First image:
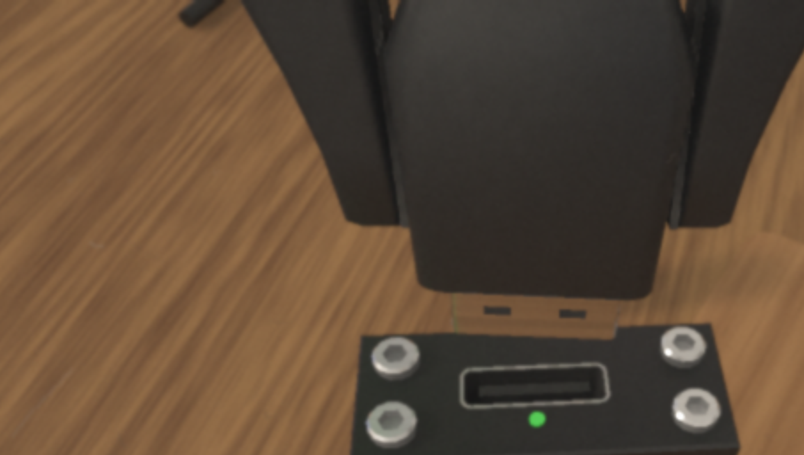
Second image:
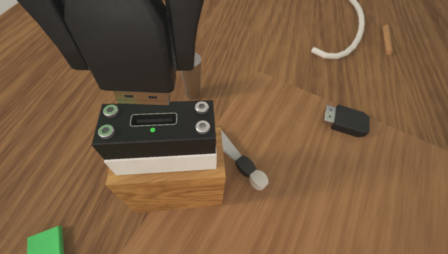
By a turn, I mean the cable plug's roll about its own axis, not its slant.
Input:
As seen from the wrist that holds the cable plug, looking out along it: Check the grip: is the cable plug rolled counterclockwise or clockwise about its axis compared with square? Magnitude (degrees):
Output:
clockwise, 1°
